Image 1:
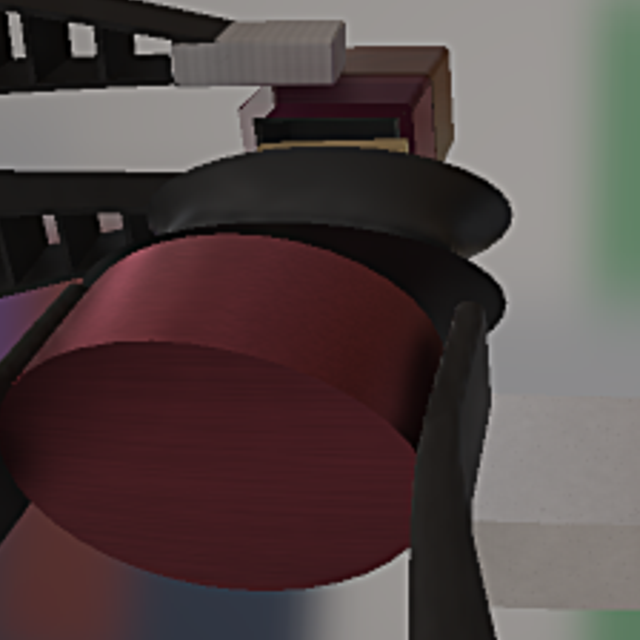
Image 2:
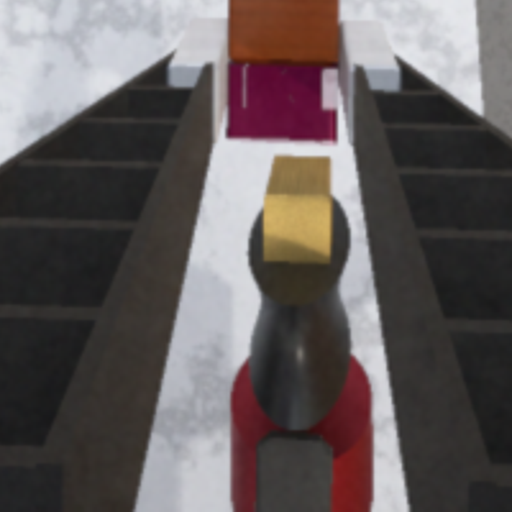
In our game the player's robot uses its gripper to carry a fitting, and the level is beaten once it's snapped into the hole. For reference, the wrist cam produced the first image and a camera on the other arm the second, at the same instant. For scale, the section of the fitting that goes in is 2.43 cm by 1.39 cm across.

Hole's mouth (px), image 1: [328, 162]
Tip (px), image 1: [339, 179]
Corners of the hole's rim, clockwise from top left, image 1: [258, 123], [393, 123], [400, 201], [270, 199]
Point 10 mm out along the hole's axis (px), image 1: [311, 186]
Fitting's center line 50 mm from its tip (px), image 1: [251, 358]
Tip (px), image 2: [299, 174]
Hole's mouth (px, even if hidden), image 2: [286, 123]
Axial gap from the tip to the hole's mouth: 12.6 mm
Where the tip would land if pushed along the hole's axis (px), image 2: [300, 117]
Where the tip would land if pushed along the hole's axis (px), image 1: [359, 148]

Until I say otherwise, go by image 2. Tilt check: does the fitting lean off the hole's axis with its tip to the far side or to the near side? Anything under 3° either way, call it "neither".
Near side

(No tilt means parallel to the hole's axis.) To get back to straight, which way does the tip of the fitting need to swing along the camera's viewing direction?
Away from the camera

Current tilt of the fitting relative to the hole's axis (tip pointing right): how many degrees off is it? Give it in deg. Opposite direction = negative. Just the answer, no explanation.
-1

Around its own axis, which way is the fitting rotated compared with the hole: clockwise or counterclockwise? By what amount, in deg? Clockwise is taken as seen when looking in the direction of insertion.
0°

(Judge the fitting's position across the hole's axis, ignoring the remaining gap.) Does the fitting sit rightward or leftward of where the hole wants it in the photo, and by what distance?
Rightward, 3.1 mm

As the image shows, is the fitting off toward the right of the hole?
Yes

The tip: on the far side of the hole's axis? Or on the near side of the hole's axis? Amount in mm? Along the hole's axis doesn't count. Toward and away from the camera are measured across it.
Far side, 6.0 mm

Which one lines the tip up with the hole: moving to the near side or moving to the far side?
Near side
